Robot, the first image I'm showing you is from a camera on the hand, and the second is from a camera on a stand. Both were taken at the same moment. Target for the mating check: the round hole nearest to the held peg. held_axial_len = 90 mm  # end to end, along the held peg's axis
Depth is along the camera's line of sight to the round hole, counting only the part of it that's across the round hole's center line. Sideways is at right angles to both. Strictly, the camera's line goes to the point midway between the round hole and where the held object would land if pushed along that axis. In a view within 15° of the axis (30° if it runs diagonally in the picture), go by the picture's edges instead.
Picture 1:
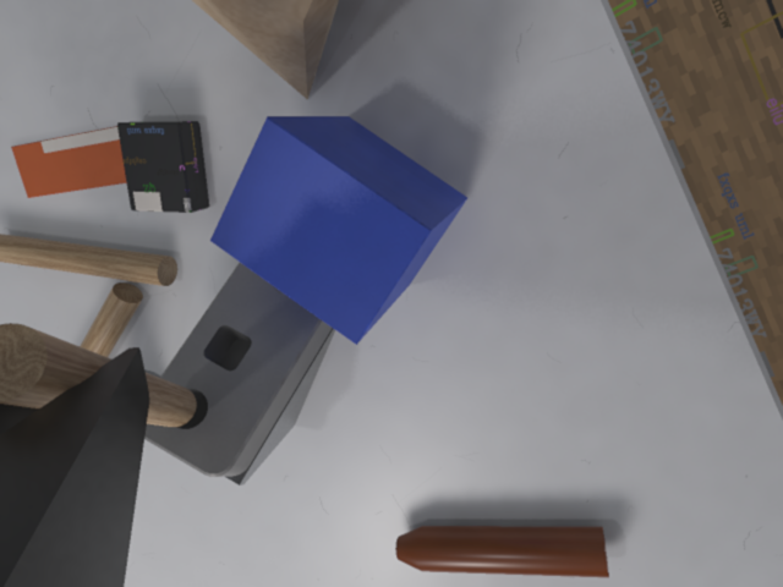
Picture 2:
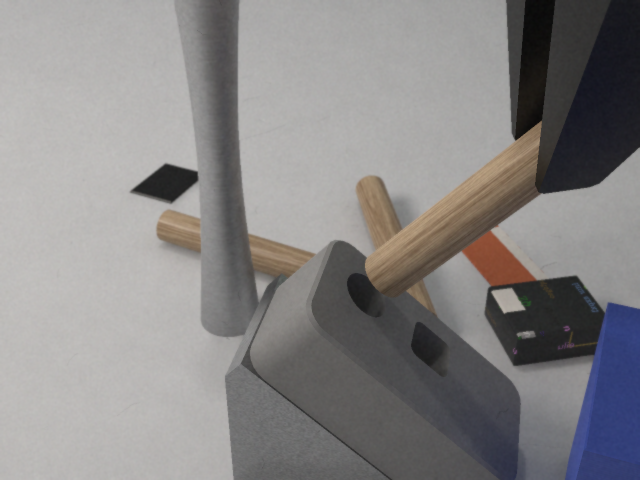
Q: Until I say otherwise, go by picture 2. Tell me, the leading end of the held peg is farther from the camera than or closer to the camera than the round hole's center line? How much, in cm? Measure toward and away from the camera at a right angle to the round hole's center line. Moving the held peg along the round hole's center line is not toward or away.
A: 0.09 cm farther
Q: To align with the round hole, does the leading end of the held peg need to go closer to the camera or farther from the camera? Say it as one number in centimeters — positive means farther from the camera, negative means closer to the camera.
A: -0.09
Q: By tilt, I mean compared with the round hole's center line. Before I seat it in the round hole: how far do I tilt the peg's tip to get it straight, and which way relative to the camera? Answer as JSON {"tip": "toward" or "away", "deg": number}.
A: {"tip": "toward", "deg": 3}
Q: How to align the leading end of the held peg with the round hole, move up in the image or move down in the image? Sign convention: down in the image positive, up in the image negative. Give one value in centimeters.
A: 0.11
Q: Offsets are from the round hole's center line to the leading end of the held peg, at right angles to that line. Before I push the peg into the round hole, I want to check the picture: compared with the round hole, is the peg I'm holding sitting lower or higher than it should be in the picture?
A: higher
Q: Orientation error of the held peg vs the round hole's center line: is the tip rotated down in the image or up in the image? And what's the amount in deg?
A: 1° up
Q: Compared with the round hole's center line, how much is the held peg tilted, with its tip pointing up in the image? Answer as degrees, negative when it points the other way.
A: 1
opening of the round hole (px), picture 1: x=187, y=408
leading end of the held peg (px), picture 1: x=175, y=406
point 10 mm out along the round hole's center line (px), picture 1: x=177, y=405
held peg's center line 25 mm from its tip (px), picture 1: x=147, y=399
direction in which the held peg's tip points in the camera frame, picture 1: [-0.09, 0.28, 0.95]
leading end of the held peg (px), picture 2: x=384, y=275
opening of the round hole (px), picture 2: x=366, y=294
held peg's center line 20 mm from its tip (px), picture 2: x=438, y=234
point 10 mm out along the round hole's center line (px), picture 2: x=392, y=274
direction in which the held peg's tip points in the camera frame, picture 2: [-0.61, 0.52, 0.60]
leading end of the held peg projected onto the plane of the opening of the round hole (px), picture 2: x=365, y=290
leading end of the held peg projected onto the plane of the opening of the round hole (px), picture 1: x=183, y=408
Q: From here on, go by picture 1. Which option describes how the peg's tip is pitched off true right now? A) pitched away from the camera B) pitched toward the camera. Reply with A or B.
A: A
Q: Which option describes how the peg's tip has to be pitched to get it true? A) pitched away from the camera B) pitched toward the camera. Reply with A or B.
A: B
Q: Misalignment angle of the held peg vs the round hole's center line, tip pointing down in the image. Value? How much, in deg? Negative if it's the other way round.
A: -1
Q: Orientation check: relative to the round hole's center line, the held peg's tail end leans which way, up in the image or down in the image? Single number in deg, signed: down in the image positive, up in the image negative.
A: 1
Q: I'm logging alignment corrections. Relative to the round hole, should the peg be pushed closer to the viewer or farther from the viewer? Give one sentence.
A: It should be pushed closer to the viewer.
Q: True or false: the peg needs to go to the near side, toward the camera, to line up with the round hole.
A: True
